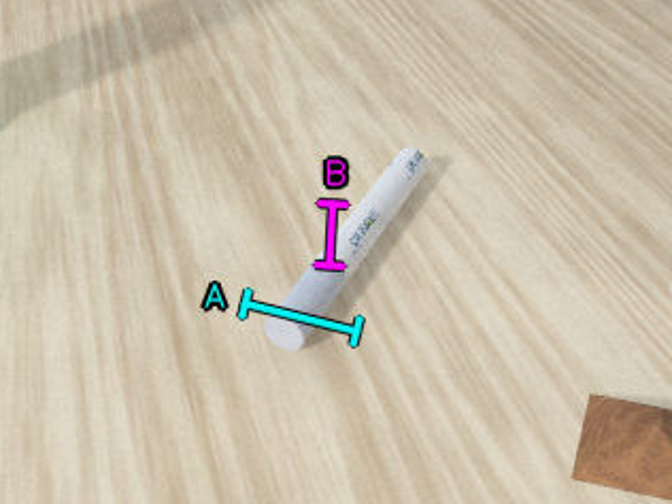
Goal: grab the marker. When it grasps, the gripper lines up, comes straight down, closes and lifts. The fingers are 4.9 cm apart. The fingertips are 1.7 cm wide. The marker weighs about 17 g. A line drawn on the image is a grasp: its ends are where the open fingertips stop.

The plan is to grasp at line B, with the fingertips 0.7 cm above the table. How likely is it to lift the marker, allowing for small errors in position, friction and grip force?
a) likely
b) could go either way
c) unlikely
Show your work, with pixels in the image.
Open fingertips: (332, 204) and (329, 265)
Way in: a finger hits the marker at (334, 248).
Answer: c
